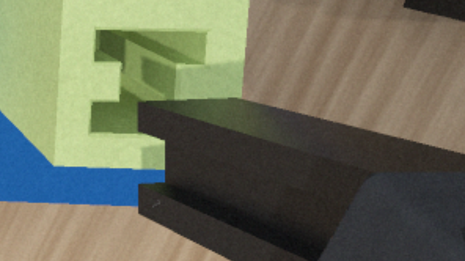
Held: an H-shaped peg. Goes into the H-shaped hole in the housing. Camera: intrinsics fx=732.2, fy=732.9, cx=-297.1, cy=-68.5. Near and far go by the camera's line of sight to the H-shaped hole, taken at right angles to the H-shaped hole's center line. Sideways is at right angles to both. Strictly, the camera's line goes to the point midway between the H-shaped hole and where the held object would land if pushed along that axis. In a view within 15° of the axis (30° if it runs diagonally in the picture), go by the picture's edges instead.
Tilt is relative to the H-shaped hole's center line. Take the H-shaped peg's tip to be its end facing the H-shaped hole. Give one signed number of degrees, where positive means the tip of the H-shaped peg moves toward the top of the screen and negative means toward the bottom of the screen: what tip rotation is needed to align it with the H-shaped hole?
12

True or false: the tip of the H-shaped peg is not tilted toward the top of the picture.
True

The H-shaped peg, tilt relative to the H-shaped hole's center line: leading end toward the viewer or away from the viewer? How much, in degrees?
toward, 7°

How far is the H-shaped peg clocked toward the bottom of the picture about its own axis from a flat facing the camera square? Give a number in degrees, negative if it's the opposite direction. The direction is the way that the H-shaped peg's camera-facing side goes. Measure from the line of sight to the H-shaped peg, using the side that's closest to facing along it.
20

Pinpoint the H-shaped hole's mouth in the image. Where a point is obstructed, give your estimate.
(149, 84)

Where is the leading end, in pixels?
(188, 155)

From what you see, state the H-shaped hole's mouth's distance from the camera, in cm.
10.3 cm

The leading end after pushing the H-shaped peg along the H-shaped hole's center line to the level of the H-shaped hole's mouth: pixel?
(145, 125)
